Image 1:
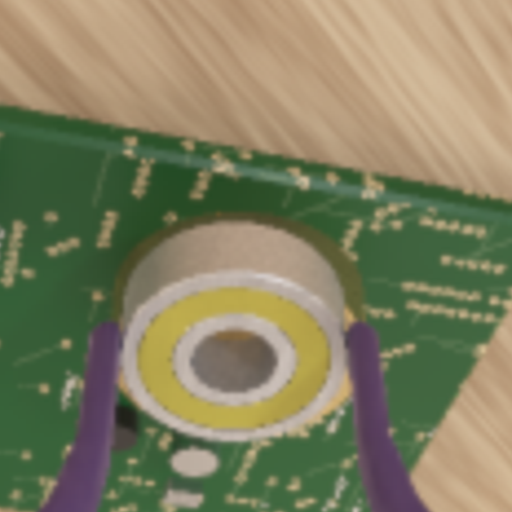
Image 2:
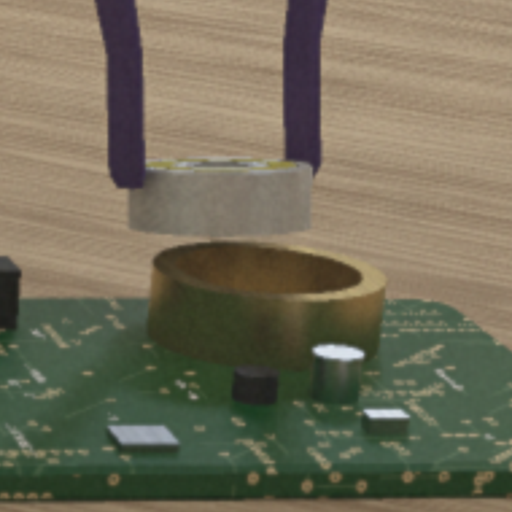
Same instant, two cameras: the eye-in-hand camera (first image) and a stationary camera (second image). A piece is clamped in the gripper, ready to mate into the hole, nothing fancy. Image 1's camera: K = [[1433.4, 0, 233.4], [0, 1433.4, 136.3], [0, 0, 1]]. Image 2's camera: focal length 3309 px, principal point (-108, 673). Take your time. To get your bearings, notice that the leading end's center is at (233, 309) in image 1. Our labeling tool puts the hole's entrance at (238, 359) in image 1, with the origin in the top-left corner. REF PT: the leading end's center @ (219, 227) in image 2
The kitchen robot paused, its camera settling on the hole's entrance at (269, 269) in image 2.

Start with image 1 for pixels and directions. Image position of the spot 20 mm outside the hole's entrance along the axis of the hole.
(238, 503)

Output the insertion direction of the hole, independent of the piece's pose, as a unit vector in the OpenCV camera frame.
[0.00, -0.68, 0.73]

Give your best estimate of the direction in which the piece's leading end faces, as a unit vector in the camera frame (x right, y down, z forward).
[0.00, -0.56, 0.83]

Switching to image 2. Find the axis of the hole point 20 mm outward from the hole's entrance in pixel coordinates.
(283, 121)

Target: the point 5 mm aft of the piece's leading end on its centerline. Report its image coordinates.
(219, 190)

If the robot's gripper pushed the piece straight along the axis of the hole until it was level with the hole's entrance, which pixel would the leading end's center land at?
(217, 247)

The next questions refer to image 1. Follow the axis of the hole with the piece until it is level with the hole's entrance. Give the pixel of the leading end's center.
(233, 290)

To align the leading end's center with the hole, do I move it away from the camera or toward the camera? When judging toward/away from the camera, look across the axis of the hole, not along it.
away

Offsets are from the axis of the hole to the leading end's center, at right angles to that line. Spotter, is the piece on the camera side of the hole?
Yes

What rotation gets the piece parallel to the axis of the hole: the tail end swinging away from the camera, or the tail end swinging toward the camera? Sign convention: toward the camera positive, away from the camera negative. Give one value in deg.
-9

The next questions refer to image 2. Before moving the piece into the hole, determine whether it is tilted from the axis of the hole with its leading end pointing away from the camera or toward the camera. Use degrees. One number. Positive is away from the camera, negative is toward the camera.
-8

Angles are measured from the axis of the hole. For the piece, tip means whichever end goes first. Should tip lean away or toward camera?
away
